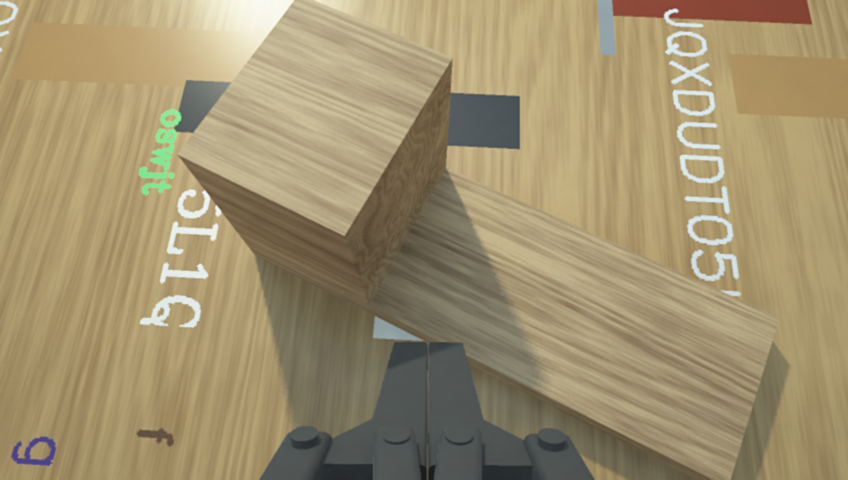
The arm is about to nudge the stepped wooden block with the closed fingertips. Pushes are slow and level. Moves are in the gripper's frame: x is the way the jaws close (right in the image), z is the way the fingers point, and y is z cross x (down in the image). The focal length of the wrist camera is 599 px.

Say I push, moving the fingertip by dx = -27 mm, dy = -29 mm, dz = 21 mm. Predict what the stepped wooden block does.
It slides, and turns clockwise by about 20° (seen from above).

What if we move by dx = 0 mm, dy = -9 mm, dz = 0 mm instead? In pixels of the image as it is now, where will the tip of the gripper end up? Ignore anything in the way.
(428, 337)

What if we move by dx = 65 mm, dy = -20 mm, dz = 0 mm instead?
(709, 293)
